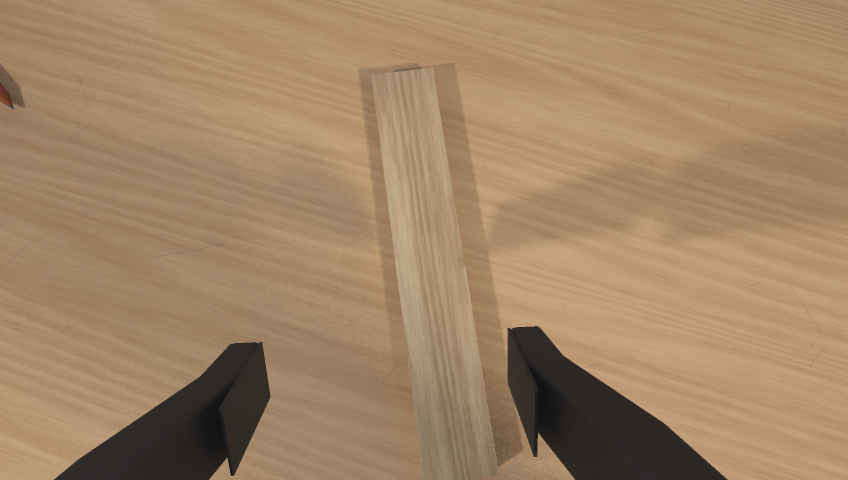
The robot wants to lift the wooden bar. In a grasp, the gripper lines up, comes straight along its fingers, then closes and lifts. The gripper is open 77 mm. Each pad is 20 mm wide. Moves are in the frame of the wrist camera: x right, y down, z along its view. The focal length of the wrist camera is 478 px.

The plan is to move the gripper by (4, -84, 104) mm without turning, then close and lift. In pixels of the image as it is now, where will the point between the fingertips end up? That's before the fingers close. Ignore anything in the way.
(410, 156)

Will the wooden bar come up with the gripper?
Yes.
